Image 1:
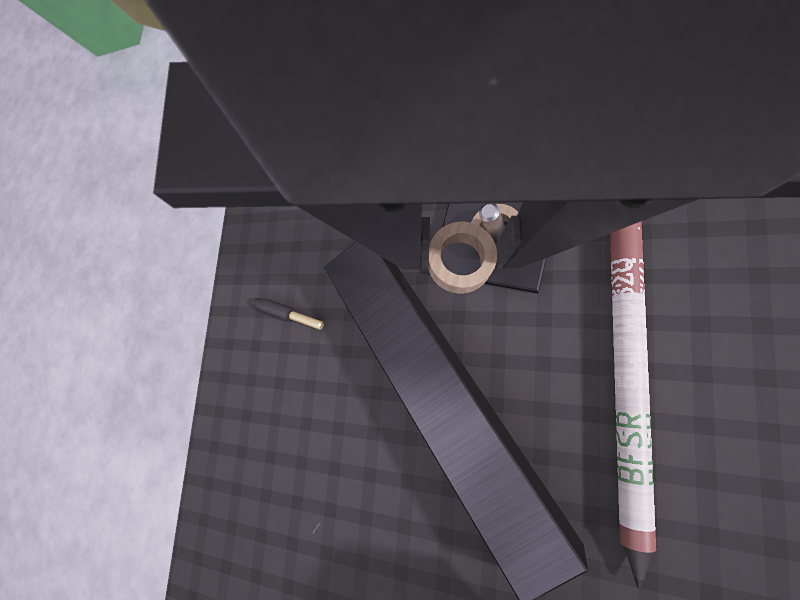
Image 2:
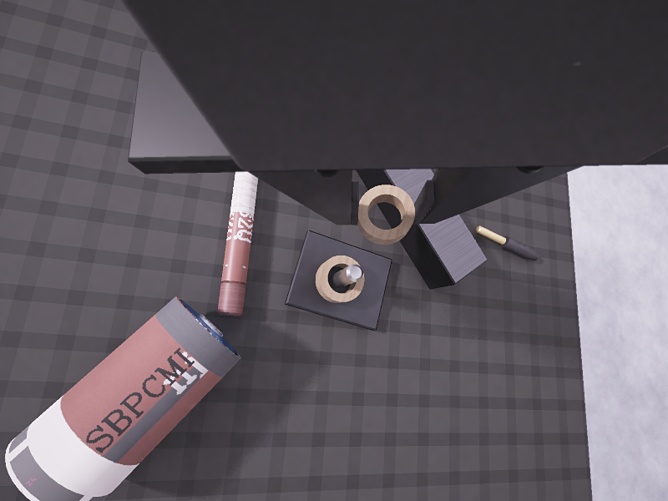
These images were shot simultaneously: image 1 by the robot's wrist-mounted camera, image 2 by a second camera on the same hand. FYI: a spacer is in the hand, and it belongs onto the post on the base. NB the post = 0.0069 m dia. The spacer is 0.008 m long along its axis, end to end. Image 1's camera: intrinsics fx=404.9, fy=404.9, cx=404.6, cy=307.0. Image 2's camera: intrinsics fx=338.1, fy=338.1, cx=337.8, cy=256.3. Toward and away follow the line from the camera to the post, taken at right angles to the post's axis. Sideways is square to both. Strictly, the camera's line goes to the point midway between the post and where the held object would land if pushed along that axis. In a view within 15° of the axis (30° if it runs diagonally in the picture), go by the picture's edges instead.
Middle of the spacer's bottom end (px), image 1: (459, 262)
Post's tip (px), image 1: (488, 211)
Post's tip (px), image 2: (355, 272)
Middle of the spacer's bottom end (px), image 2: (383, 218)
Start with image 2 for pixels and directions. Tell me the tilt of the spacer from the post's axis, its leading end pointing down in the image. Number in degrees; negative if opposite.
9
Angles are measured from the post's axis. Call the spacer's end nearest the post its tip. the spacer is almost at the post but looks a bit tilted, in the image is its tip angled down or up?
its tip is angled down.
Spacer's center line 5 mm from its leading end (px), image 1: (461, 257)
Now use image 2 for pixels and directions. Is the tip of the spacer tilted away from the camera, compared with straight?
Yes
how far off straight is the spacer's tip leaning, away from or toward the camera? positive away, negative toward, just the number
+16°
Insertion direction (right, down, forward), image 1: [0.34, 0.17, 0.92]
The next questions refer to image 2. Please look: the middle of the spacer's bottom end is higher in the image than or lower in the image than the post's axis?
Higher
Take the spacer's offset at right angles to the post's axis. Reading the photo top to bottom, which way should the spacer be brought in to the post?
Toward the bottom
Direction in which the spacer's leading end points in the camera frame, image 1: [0.03, 0.19, 0.98]
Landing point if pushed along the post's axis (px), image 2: (375, 225)
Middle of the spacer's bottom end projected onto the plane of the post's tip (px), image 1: (465, 269)
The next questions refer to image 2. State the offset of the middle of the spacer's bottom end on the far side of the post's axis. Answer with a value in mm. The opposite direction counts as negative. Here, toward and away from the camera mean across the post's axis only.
17.7
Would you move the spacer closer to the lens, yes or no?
Yes
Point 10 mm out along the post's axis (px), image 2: (364, 268)
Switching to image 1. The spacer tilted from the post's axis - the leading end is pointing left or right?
Left
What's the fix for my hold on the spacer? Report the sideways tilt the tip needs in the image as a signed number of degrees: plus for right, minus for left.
17°
